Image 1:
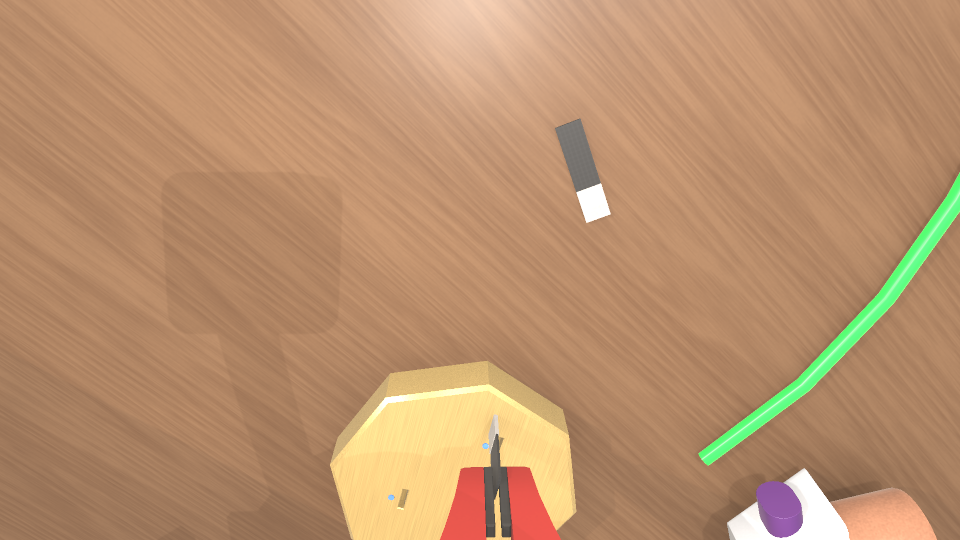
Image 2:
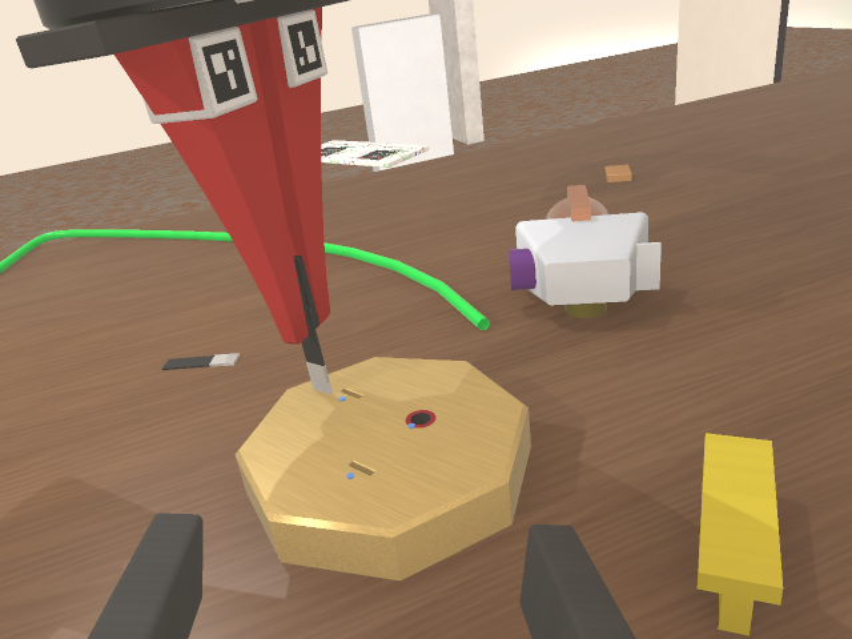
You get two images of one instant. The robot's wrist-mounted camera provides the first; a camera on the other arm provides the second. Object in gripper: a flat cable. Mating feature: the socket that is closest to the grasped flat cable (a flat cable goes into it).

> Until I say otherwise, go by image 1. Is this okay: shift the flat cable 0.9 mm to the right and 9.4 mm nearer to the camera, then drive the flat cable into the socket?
Not yet. That move goes the wrong way. Tilt the flat cable's tail end 2 deg further from the camera, pivoting on its tip. Move the flat cable 0.9 mm to the right and 9.4 mm further from the camera. Then guide it straight in.
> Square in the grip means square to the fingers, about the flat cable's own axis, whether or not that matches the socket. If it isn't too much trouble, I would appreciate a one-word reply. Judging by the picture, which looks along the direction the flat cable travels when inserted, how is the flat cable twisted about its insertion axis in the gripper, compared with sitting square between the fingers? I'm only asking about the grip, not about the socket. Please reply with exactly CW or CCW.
CW
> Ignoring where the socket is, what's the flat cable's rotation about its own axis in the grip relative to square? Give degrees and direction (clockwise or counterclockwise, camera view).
13° clockwise
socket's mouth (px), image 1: (497, 448)
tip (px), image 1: (493, 424)
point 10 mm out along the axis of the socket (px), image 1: (499, 469)
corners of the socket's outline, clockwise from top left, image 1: (498, 437), (503, 438), (497, 458), (491, 457)
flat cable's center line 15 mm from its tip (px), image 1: (494, 454)
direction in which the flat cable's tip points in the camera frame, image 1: [-0.01, -0.36, 0.93]
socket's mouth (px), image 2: (351, 392)
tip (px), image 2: (322, 390)
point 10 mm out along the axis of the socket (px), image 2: (345, 365)
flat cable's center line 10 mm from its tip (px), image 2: (315, 363)
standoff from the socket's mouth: 0.3 mm
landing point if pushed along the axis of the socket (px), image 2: (323, 391)
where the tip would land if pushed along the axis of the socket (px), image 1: (493, 423)
